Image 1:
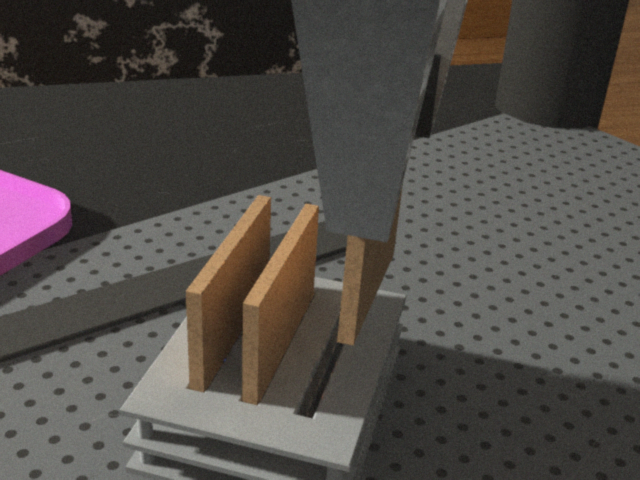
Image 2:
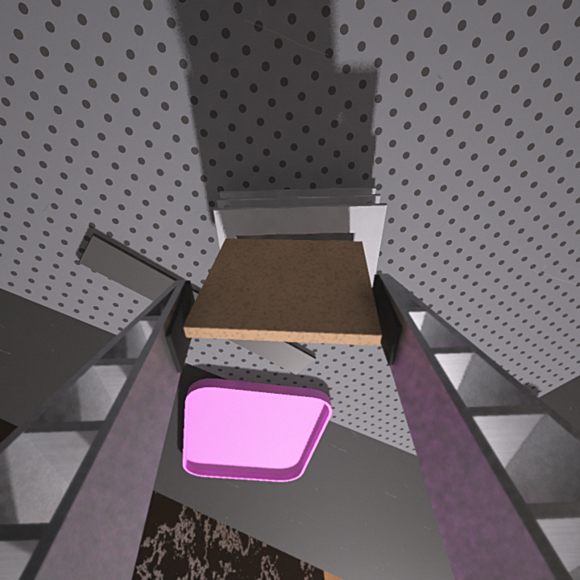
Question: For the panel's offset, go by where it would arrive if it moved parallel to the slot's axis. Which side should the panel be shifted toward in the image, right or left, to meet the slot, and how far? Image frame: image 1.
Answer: Left, 11.1 mm

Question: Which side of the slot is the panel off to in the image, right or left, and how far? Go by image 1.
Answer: Right, 11.1 mm

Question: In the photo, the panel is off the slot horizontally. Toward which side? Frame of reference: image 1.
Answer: The right side

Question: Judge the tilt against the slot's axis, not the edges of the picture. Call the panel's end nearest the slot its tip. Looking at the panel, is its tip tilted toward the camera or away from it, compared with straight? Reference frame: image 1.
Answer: toward

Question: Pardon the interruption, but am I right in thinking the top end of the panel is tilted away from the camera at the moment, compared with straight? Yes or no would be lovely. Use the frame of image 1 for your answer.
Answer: Yes
